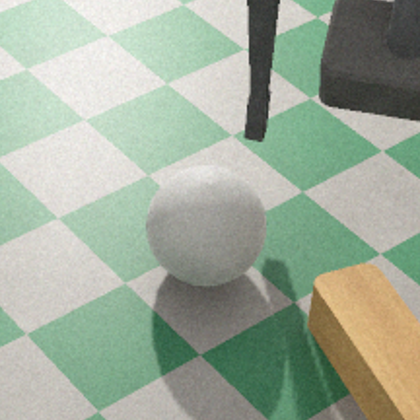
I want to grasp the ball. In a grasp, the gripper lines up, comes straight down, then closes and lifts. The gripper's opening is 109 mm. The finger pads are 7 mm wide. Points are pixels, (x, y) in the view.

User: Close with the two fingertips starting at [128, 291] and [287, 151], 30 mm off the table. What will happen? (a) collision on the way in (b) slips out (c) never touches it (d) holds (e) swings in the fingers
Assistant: d
